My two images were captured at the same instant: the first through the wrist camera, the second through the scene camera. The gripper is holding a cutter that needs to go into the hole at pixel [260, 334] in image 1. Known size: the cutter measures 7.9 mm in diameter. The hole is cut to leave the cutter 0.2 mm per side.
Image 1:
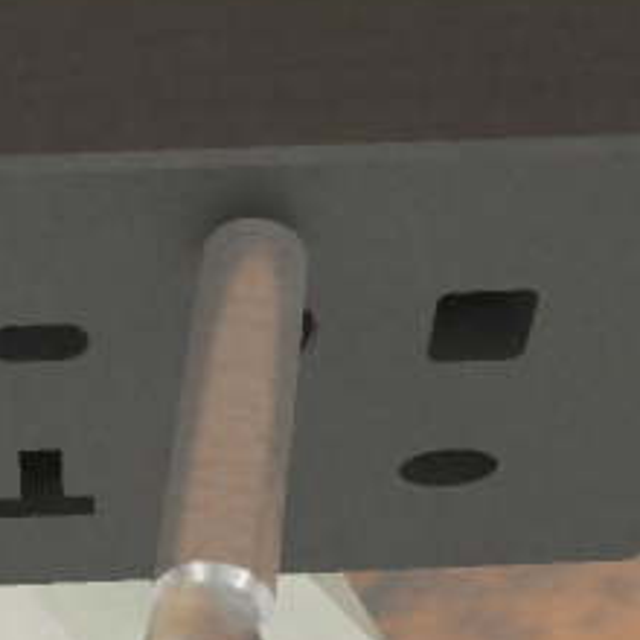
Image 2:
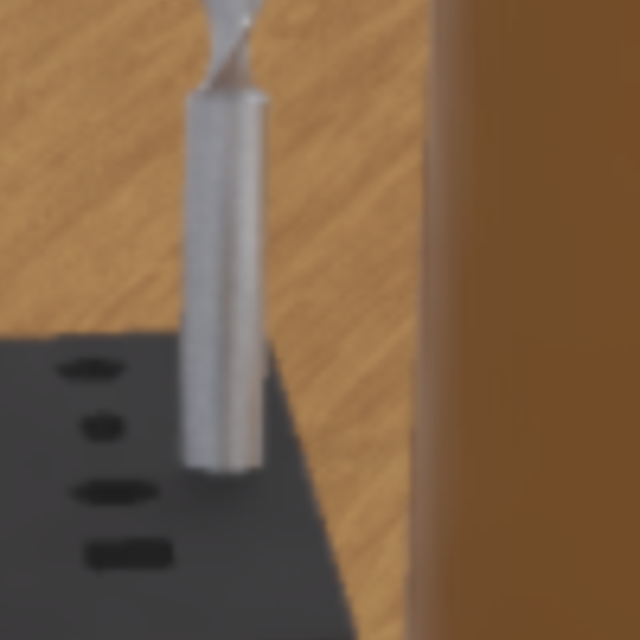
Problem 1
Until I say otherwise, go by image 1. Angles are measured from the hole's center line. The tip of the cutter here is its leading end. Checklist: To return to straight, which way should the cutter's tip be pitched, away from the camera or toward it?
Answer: The tip should be pitched 6° toward the camera.
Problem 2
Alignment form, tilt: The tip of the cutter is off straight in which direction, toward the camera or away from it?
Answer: The tip is off straight by 6° away from the camera.
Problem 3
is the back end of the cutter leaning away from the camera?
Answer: no
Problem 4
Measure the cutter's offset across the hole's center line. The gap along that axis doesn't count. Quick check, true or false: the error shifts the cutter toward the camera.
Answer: True
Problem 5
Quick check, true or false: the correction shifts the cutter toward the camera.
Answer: False
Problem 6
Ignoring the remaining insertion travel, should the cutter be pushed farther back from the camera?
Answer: Yes.
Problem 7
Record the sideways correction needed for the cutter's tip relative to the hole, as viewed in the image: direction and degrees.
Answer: Left, 10°
